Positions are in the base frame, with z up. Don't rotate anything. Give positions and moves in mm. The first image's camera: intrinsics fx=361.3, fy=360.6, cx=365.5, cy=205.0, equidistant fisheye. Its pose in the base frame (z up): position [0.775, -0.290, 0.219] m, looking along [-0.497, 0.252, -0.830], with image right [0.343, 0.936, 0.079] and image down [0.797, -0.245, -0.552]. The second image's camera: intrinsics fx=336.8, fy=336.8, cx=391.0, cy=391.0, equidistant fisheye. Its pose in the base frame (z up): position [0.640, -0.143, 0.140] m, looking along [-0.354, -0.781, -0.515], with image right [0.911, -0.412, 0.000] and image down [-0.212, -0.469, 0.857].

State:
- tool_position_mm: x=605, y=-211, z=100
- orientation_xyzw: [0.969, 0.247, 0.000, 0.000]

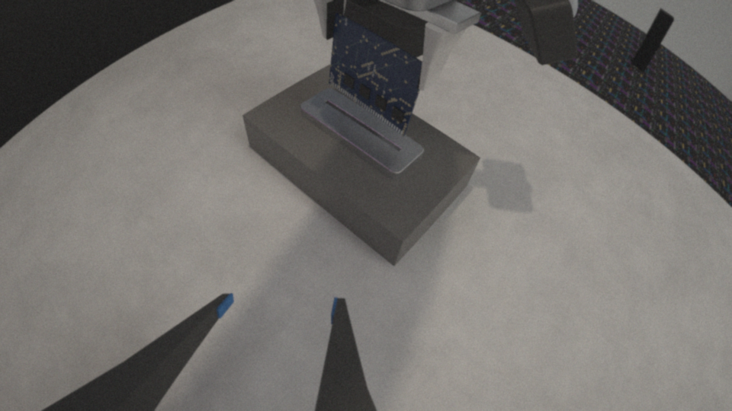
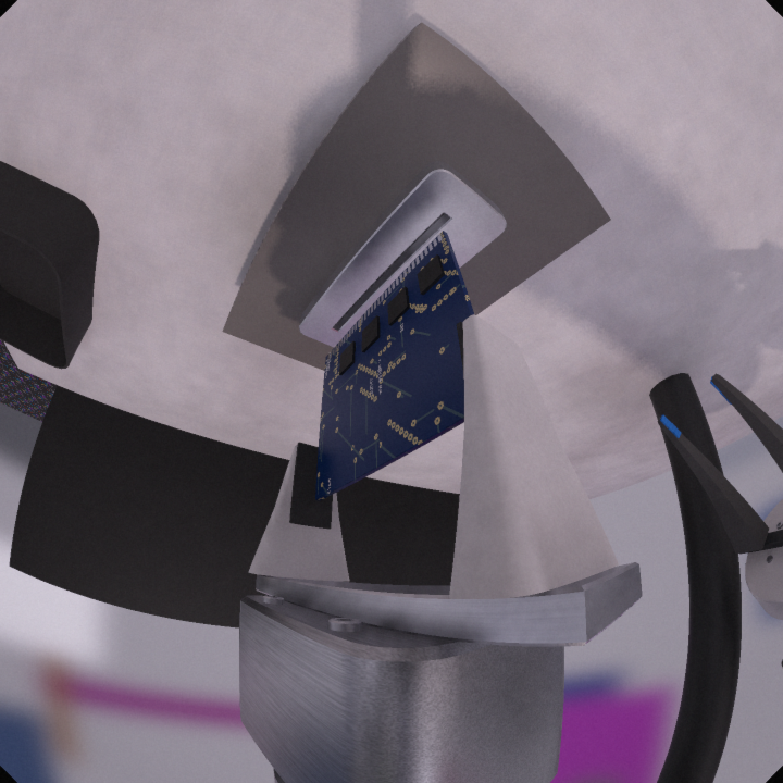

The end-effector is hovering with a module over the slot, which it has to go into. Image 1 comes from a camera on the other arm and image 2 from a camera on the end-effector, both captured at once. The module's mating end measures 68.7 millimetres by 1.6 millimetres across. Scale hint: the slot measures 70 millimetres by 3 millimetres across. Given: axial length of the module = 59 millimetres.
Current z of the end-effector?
100
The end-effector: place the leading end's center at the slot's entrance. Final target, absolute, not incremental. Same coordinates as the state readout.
x=606, y=-213, z=86
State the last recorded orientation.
[0.969, 0.247, 0.000, 0.000]
